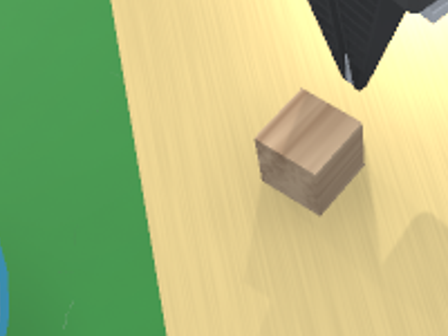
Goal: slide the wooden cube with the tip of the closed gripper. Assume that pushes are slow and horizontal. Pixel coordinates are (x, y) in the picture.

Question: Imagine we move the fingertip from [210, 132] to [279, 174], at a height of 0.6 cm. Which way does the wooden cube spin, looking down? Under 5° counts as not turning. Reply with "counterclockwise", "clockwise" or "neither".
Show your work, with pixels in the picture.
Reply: In the picture, it goes mostly right.
The center of mass is at [310, 152]. Projected to the push's height, it's at [312, 164].
The push's line passes below the center of mass.
Pushing right, below the center of mass, turns it counterclockwise.
Answer: counterclockwise
